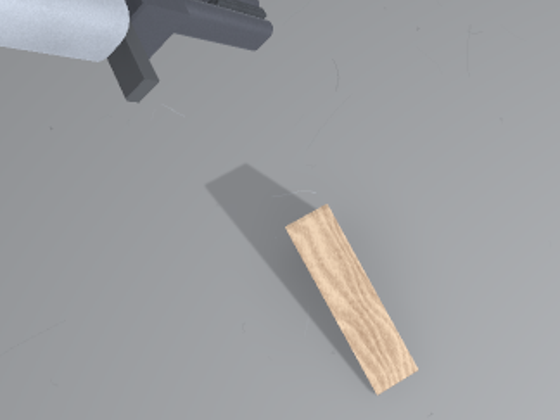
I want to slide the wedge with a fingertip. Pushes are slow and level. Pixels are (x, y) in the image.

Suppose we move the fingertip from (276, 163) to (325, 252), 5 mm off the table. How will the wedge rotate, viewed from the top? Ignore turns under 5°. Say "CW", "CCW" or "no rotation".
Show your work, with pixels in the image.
In the image, it goes mostly down.
The center of mass is at (341, 279).
The push's line passes through the center of mass.
Pushing down, through the center of mass, slides it with almost no turn.
Answer: no rotation
